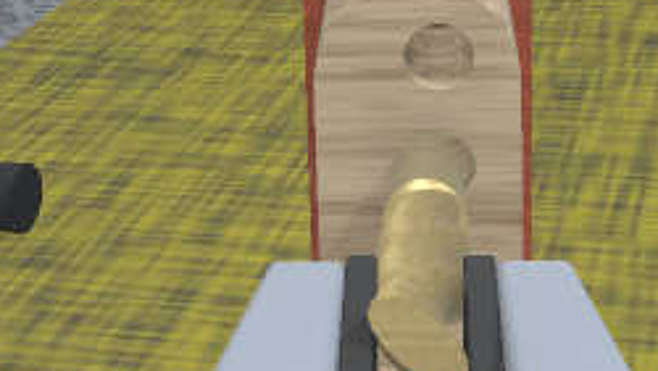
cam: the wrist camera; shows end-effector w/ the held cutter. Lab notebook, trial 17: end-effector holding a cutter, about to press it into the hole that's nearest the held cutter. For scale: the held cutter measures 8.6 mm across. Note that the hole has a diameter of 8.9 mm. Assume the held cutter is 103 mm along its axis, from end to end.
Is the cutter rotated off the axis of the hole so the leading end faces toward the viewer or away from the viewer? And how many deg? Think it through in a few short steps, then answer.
Leading end at [427, 170]
50 mm back along its center line: [424, 228]
If it were straight, that would be at [430, 360]
The difference has a component of 124.1 px toward the viewer
At about 9.25 px/mm, that's 124.1 / 9.25 = 13.4 mm
Its tail end leans asin(13.4 / 50) = 16° that way, so its leading end points away from the viewer
Final answer: away, 16°
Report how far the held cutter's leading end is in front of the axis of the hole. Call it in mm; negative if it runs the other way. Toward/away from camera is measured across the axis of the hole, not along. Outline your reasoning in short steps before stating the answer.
Leading end at [427, 170], hole at [440, 167]
Gap along the axis ≈ 1.1 mm
Pushed straight in, it lands at [427, 166]
Its miss has a component of 0.9 px toward the viewer
Scale that way ≈ 7.32 px/mm
Offset = 0.9 / 7.32 = 0.1 mm
Final answer: 0.1
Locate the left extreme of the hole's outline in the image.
[406, 168]
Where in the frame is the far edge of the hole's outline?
[441, 199]
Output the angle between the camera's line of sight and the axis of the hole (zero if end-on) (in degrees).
22°
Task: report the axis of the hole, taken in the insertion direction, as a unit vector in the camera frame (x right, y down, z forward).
[-0.01, -0.22, 0.98]
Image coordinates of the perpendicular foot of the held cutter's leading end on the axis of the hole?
[440, 170]
